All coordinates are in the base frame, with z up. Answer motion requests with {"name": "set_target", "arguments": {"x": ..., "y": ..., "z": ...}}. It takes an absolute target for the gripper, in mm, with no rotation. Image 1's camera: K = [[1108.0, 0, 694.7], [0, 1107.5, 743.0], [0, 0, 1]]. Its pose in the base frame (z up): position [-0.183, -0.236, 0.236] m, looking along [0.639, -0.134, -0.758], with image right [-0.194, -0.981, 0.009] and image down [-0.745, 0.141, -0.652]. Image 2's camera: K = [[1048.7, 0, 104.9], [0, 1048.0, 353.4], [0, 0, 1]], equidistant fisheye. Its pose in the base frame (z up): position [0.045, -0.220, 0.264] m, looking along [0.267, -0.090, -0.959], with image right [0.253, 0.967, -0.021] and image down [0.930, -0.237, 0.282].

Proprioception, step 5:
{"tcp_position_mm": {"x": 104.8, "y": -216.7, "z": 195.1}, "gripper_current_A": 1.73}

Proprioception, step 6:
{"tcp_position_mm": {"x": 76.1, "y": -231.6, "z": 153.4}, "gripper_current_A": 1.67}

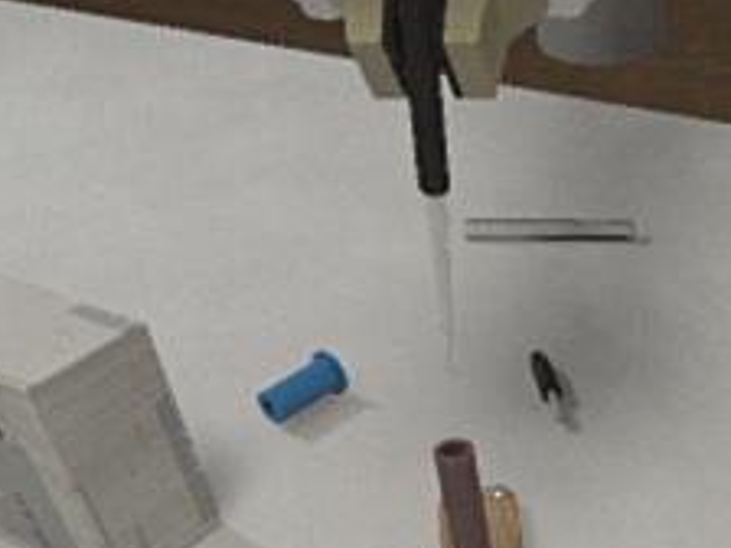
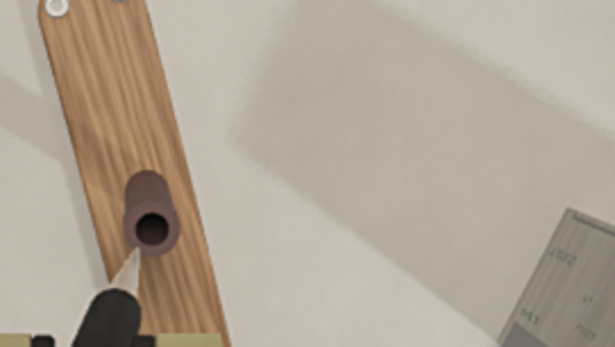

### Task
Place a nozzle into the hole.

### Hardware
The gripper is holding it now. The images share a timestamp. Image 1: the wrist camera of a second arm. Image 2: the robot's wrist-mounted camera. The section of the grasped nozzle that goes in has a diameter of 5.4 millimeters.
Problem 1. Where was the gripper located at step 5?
{"x": 104.8, "y": -216.7, "z": 195.1}

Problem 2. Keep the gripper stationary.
{"name": "set_target", "arguments": {"x": 76.1, "y": -231.6, "z": 153.4}}
